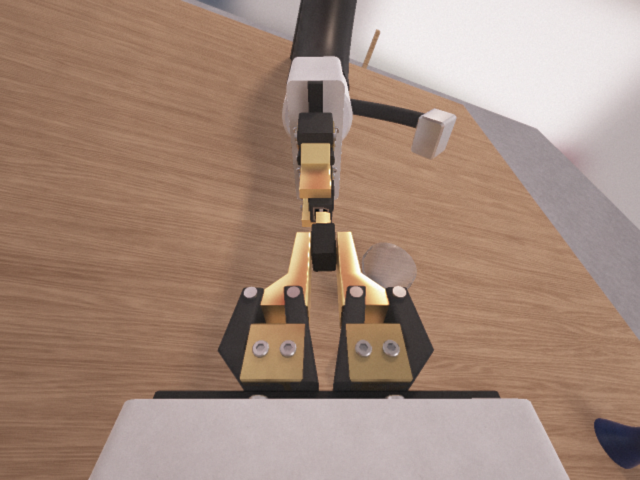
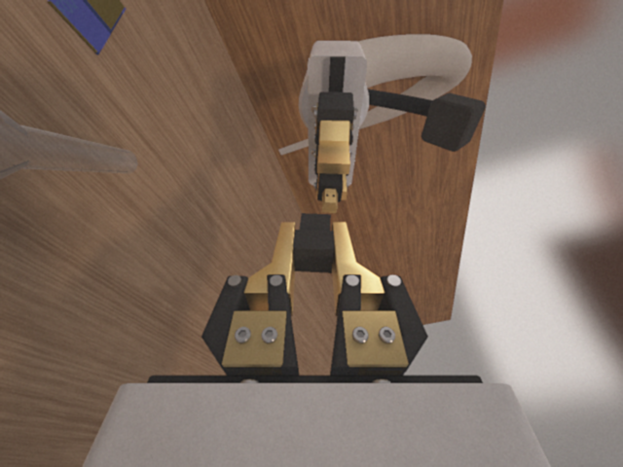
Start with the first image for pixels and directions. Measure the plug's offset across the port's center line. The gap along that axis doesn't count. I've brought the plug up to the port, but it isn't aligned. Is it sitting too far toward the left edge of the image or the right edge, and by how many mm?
The right edge, 1.3 mm

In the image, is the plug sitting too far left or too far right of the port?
Right

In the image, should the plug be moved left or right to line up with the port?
Left

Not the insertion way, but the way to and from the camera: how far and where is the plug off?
6.5 mm too close to the camera

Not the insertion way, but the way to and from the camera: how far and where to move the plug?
6.5 mm farther from the camera

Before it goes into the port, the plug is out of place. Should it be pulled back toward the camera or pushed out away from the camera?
Pushed out
